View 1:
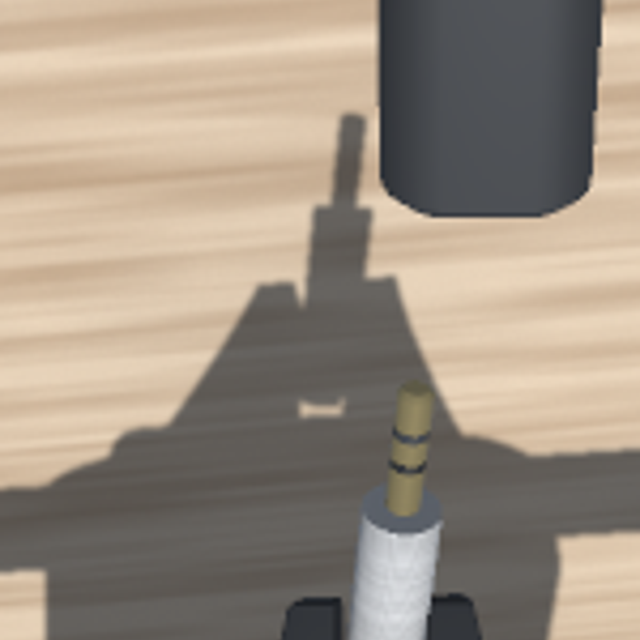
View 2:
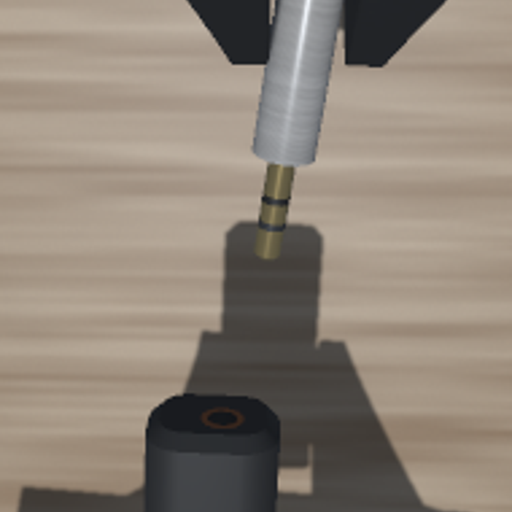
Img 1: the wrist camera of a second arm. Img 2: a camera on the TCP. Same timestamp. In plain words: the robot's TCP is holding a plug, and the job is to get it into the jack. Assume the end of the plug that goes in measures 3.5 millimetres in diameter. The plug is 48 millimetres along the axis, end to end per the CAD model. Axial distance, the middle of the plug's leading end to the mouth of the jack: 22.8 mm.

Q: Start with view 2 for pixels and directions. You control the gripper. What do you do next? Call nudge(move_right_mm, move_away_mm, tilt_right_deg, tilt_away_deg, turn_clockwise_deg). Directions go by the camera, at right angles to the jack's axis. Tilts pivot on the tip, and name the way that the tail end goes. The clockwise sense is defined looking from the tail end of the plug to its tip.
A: nudge(-4.7, -0.3, -6, 7, 0)
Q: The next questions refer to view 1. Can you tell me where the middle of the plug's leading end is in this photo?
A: (416,388)
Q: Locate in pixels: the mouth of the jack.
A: (471,188)
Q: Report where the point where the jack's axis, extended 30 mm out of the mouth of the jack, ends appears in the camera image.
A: (466,447)
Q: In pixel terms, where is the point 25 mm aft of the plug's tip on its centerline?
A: (391,596)
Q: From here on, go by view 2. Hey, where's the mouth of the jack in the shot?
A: (222,418)
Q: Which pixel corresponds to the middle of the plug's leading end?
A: (266,255)
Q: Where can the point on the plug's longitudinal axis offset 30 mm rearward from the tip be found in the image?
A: (304,28)
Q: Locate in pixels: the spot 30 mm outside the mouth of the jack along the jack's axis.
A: (231,200)
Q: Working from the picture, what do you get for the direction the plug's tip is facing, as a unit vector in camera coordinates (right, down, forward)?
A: [-0.15, 0.93, 0.34]
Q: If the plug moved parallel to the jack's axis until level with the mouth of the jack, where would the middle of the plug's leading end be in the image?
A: (258,418)
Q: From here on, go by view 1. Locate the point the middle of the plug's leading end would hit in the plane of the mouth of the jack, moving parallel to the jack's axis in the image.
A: (416,186)
